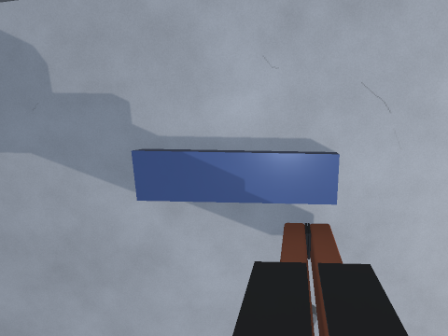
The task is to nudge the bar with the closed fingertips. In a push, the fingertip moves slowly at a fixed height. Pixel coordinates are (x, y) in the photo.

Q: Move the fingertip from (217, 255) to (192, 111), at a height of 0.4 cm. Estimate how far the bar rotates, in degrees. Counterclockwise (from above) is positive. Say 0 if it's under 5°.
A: -50
